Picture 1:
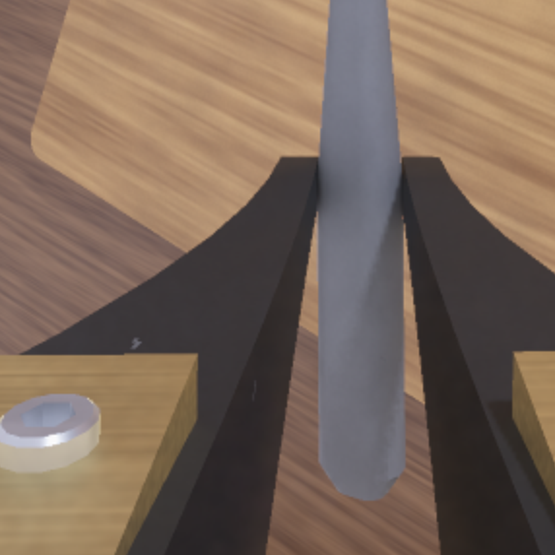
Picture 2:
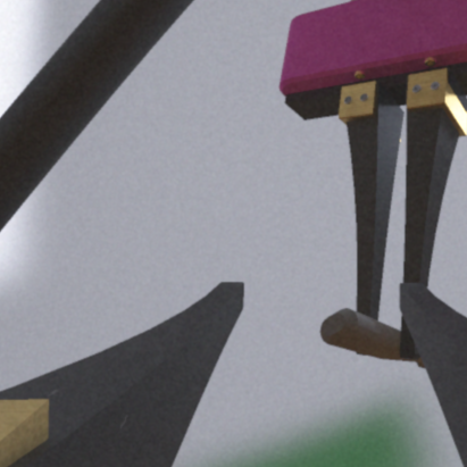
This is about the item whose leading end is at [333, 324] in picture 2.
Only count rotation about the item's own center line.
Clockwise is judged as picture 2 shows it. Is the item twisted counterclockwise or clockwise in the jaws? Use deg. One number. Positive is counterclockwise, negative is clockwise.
30
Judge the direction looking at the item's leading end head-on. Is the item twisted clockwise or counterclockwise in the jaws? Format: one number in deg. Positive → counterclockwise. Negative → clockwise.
30
